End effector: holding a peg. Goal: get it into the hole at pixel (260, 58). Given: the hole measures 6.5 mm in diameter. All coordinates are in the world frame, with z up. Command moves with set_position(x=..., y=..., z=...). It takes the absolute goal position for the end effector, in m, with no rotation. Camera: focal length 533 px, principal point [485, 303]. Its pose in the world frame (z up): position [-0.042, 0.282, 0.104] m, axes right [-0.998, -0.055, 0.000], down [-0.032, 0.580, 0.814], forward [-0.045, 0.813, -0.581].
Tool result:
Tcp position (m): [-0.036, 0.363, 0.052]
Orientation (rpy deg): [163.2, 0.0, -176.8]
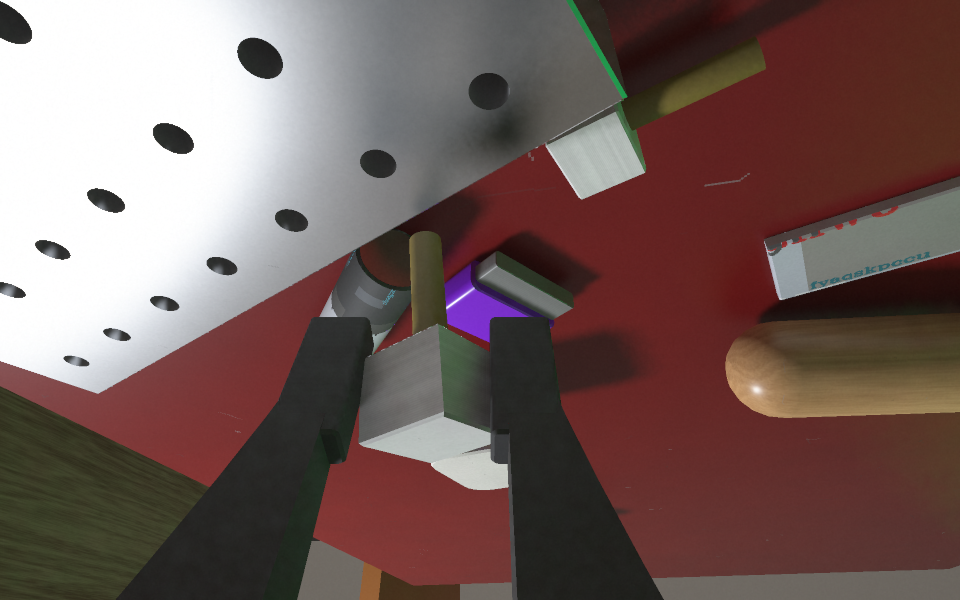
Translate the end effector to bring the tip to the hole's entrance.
set_position(x=-0.012, y=0.329, z=0.047)

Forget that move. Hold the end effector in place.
set_position(x=-0.036, y=0.363, z=0.052)

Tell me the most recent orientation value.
[163.2, 0.0, -176.8]
